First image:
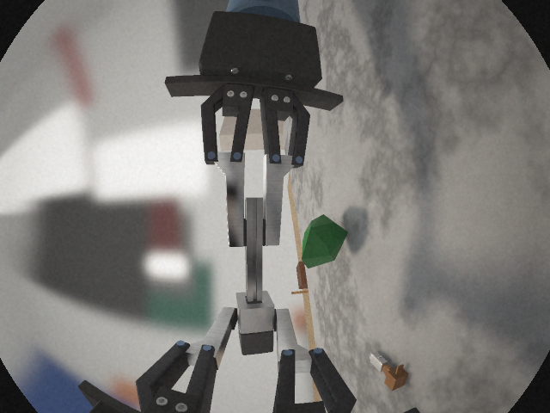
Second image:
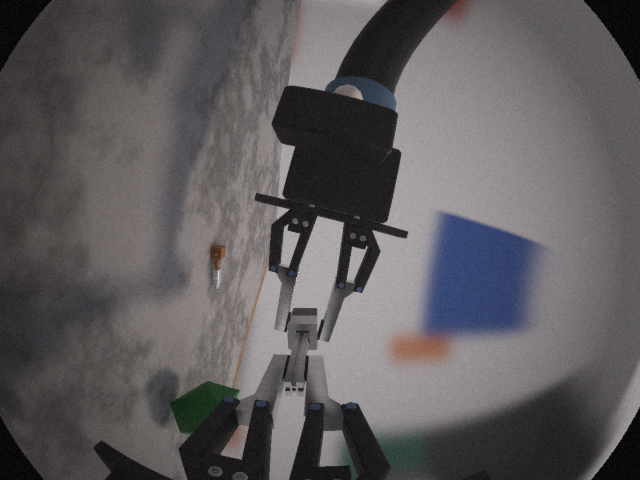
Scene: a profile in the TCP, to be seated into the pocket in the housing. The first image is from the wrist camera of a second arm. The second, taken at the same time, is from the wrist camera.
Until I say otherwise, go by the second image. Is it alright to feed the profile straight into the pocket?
Yes. It's lined up and straight, so slide it straight in.
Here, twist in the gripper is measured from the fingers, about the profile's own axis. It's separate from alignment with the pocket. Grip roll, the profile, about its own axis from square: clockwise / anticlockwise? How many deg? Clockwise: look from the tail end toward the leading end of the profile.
0°
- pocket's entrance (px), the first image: (254, 299)
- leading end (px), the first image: (254, 297)
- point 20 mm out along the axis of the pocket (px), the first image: (253, 273)
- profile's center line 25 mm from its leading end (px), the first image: (253, 264)
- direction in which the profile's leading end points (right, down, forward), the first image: [-0.02, 1.00, 0.07]
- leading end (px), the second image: (302, 338)
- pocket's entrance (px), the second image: (302, 337)
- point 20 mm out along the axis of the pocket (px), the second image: (300, 348)
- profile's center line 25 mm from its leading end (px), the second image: (299, 352)
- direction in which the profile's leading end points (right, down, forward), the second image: [0.00, -0.02, 1.00]
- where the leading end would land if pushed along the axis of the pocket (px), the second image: (302, 337)
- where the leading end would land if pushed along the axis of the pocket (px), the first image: (254, 299)
